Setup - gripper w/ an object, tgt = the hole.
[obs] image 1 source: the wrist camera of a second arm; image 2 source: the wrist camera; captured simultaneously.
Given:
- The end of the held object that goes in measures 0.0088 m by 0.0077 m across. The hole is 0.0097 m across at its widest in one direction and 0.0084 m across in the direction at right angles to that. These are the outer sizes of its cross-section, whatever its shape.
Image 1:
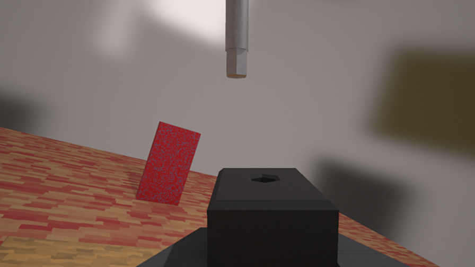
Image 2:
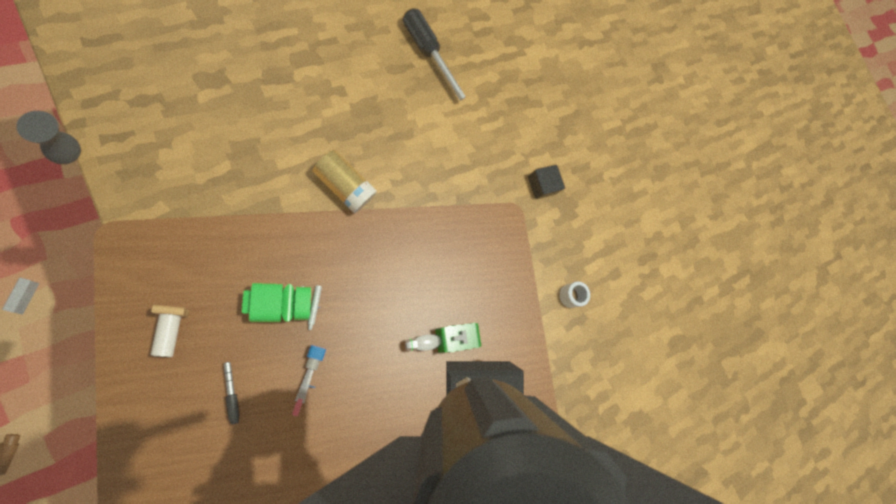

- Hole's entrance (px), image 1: [263, 178]
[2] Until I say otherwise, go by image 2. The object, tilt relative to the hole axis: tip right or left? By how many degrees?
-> Left, 1°
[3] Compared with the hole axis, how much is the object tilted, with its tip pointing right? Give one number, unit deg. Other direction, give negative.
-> -1
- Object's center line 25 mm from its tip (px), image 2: [471, 402]
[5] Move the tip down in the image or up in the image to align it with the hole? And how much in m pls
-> Down, 0.0153 m
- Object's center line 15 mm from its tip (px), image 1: [236, 37]
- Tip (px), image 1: [236, 77]
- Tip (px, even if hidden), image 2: [467, 390]
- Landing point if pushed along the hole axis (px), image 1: [236, 168]
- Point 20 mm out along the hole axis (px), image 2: [490, 426]
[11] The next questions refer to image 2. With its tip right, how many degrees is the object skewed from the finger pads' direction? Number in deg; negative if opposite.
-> -1
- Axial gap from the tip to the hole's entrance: 0.0357 m
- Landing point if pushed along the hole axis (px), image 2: [463, 377]
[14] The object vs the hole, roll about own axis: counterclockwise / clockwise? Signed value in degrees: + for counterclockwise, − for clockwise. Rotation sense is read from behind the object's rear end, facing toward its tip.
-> 0
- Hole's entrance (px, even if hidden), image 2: [485, 415]
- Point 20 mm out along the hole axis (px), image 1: [264, 118]
